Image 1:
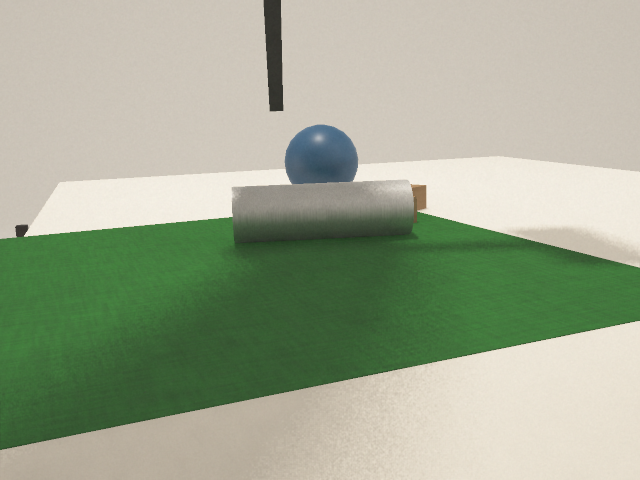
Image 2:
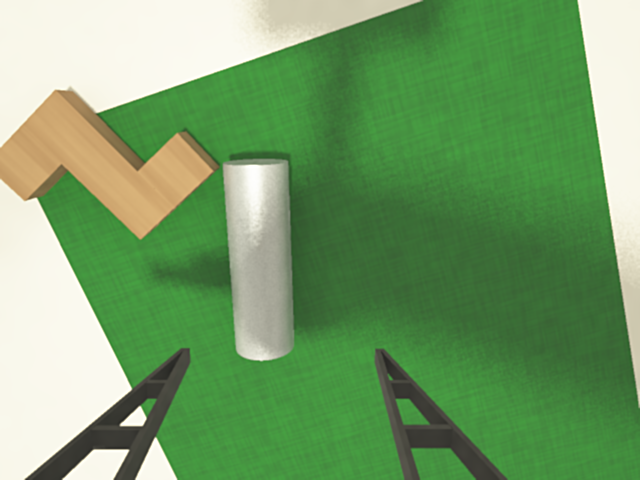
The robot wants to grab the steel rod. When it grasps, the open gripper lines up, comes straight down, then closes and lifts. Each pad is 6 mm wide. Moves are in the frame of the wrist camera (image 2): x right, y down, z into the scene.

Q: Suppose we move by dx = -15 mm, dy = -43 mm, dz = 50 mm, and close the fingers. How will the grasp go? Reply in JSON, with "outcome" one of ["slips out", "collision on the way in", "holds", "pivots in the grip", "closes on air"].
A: {"outcome": "holds"}

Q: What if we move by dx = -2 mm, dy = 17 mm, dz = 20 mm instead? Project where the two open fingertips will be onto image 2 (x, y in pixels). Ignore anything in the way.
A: (199, 381) and (365, 381)

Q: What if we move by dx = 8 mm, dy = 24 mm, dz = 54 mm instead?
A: (235, 375) and (377, 375)

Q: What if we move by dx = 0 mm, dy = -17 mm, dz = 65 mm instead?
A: (224, 292) and (360, 293)
